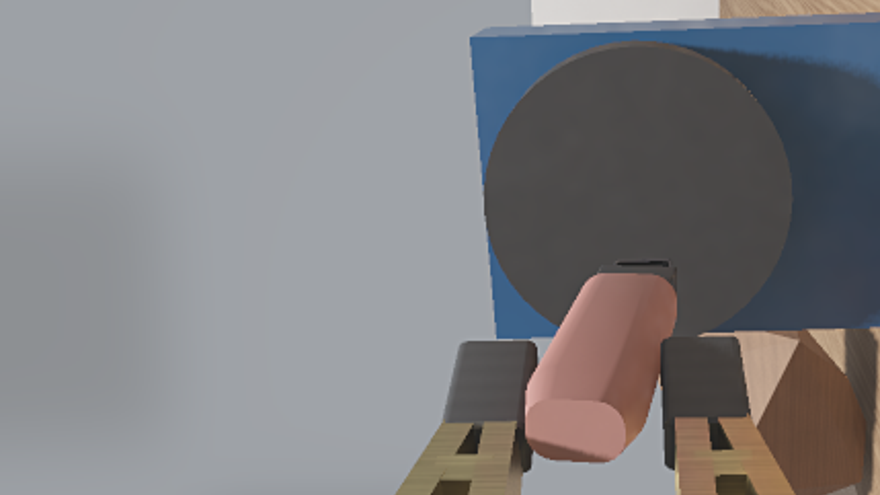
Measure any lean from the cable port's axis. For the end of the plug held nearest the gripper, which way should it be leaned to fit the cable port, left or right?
right
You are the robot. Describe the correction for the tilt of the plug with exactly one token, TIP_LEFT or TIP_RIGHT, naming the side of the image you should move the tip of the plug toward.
TIP_LEFT
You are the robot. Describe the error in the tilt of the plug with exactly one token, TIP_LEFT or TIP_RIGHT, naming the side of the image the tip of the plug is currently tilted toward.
TIP_RIGHT
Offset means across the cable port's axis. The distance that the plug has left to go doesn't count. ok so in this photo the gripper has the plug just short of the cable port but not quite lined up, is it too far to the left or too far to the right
too far to the left
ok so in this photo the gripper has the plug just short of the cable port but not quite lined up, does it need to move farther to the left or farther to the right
farther to the right
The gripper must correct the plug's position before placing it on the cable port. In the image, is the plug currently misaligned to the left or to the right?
To the left
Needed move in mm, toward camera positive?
-21 mm
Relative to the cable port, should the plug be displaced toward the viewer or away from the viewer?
Away from the viewer
